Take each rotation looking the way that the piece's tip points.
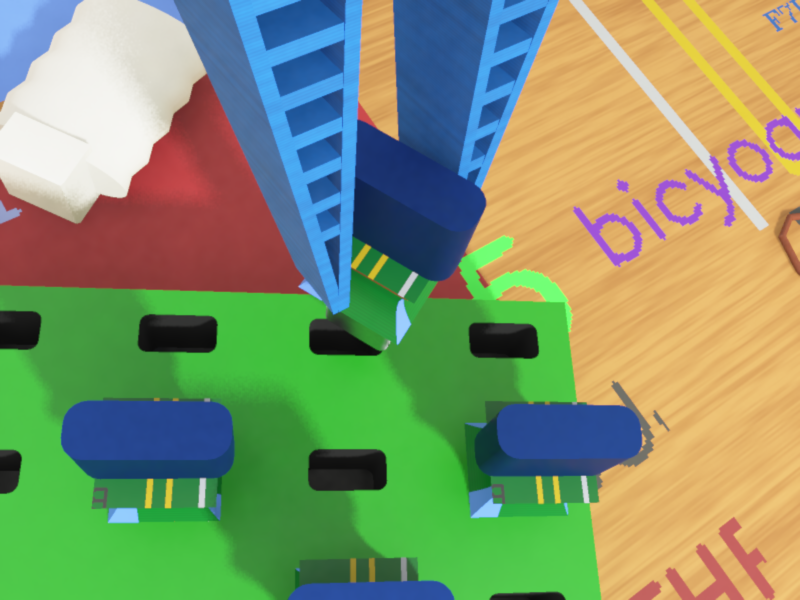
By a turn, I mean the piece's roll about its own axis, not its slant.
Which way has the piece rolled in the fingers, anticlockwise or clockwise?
Anticlockwise
